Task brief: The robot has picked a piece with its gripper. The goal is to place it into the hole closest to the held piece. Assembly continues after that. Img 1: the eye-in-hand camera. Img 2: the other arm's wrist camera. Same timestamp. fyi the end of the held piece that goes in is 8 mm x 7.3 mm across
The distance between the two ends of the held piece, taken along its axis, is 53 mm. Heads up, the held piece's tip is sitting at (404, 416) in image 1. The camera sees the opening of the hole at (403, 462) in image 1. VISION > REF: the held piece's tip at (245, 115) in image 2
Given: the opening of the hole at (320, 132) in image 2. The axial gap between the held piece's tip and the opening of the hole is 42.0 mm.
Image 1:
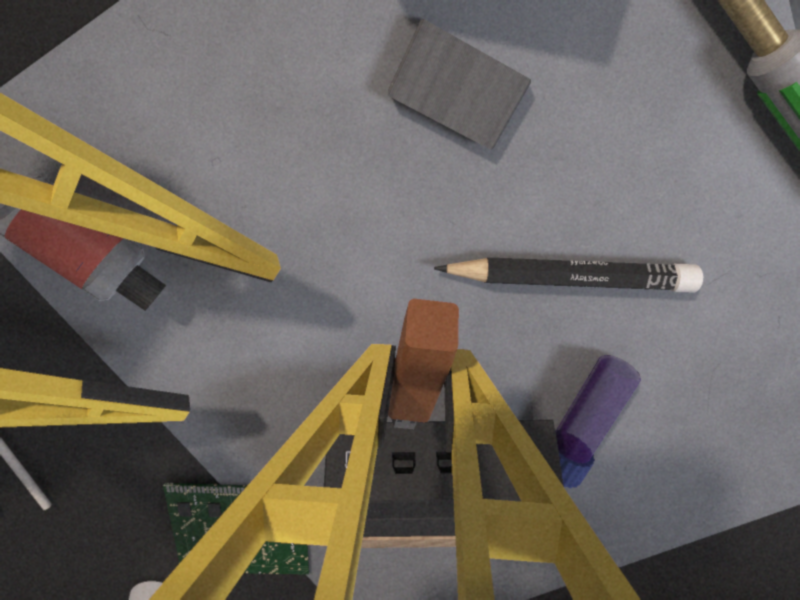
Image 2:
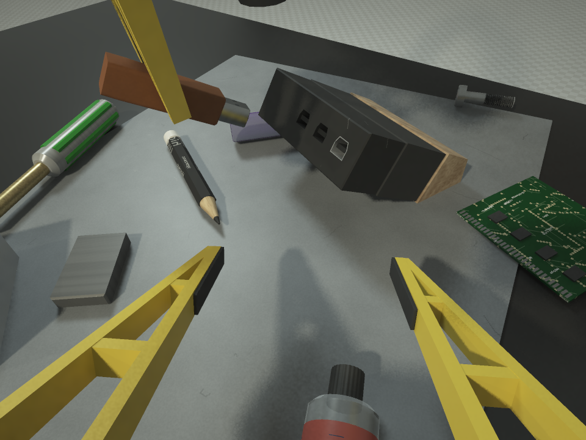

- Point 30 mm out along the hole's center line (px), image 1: (402, 434)
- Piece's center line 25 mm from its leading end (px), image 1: (415, 380)
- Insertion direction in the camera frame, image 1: [0.02, 0.53, 0.85]
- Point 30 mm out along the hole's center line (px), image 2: (270, 119)
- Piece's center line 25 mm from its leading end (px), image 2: (185, 97)
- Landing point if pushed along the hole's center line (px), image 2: (318, 133)
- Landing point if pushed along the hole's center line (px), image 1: (405, 459)
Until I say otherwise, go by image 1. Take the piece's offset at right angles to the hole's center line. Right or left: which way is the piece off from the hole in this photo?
It's off to the right.
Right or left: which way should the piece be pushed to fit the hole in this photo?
It should be pushed to the left.
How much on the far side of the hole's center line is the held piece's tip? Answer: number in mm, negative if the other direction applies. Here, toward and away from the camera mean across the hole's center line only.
+1
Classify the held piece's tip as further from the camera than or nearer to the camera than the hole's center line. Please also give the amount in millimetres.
1 mm further
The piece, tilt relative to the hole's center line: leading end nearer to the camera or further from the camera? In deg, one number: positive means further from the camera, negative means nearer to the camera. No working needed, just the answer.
+0.2
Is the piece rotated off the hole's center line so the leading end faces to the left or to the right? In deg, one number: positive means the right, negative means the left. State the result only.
-6.8
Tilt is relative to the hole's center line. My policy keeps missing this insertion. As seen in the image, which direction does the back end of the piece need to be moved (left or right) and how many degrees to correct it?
Left, 6.8 degrees
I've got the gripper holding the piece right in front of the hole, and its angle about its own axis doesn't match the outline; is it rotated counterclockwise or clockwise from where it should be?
It's rotated 4.6° clockwise from where it should be.
